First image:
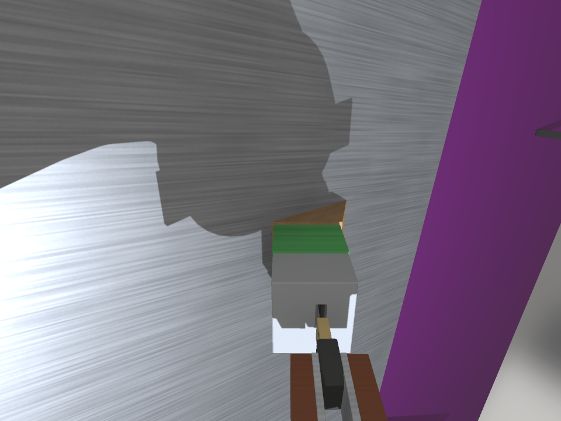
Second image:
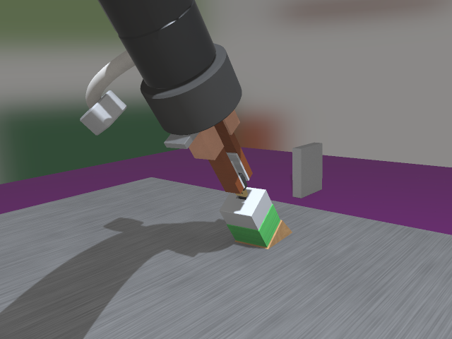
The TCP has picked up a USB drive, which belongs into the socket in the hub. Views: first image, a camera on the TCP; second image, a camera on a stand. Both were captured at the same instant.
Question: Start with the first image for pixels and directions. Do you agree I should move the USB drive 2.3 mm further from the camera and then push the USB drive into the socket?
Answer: Not yet. That move goes the wrong way. Tilt the USB drive's tail end 6° nearer to the camera, pivoting on its leading end. Shift the USB drive 2.3 mm nearer to the camera. Then push it straight in.
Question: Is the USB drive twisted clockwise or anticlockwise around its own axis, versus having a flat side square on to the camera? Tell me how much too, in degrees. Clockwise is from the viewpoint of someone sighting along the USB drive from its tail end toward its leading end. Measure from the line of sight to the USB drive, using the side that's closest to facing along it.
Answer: Clockwise, 10°
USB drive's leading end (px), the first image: (321, 327)
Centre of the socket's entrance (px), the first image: (320, 315)
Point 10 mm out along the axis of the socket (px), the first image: (323, 333)
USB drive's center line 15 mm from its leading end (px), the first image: (326, 359)
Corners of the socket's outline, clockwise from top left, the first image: (315, 304), (327, 304), (325, 326), (314, 326)
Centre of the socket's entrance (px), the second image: (241, 197)
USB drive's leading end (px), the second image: (242, 194)
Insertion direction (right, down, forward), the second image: [0.36, 0.70, 0.62]
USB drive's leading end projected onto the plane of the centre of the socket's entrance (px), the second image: (243, 197)
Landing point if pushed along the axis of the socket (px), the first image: (320, 319)
